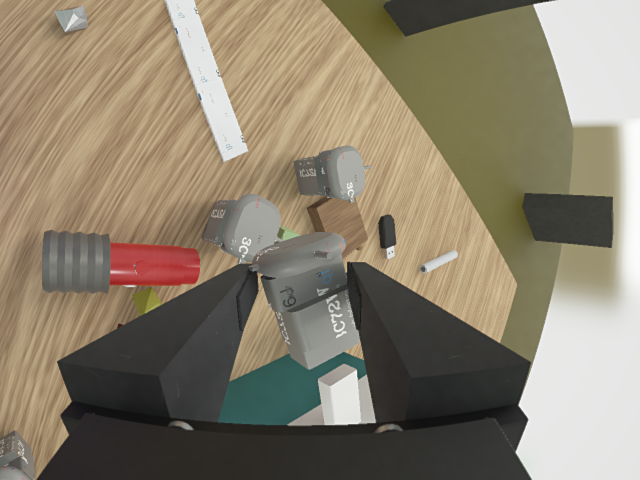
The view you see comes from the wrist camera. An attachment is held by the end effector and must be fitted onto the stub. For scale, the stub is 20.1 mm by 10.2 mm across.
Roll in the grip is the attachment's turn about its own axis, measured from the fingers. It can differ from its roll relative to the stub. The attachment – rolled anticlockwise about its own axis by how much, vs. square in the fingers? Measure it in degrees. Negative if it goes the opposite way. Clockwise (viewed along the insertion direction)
30
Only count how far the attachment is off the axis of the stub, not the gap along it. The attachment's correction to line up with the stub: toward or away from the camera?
Away
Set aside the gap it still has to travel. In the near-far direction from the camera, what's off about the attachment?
It's too near the camera.
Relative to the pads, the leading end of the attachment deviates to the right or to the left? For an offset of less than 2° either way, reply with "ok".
Right
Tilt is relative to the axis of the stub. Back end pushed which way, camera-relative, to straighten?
Toward the camera.
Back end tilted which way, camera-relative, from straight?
Away from the camera.
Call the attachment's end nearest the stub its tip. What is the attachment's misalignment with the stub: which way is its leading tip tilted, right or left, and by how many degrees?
Right, 7 degrees
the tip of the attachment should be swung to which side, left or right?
left
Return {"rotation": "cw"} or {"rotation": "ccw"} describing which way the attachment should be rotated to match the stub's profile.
{"rotation": "ccw"}
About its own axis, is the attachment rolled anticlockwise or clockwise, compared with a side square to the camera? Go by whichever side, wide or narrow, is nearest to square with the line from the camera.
Anticlockwise
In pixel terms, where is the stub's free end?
(337, 374)
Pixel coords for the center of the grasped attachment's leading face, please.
(325, 350)
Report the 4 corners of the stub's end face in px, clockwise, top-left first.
(316, 379), (344, 363), (357, 369), (330, 386)
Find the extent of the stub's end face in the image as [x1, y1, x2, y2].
[316, 363, 357, 386]
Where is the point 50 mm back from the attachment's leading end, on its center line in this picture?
(296, 247)
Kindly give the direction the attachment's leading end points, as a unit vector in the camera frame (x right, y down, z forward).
[0.24, 0.95, 0.18]
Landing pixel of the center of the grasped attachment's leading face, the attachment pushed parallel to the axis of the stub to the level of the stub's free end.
(330, 393)
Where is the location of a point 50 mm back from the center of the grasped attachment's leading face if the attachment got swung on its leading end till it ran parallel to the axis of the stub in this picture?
(311, 245)
